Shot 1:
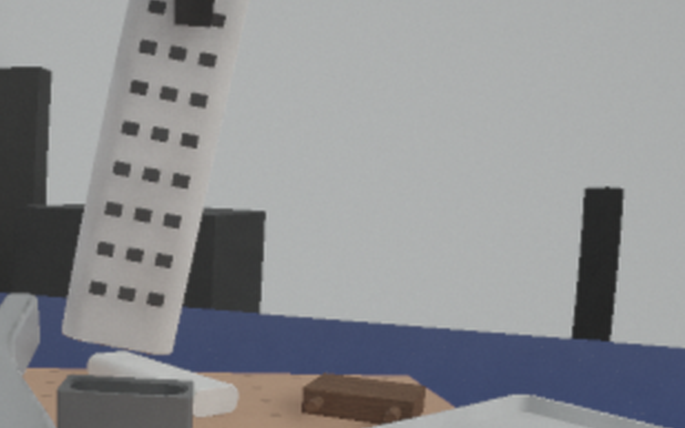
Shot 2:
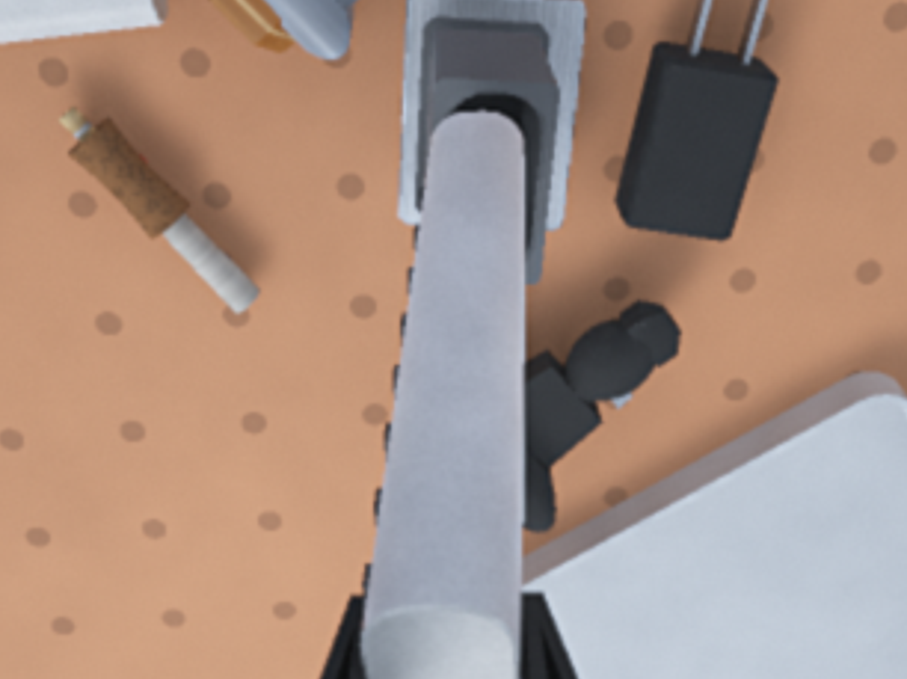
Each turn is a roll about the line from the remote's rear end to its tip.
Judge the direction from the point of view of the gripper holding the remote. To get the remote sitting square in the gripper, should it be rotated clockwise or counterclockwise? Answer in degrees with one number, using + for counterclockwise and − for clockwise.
-2
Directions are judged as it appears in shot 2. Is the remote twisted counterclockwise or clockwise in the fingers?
counterclockwise
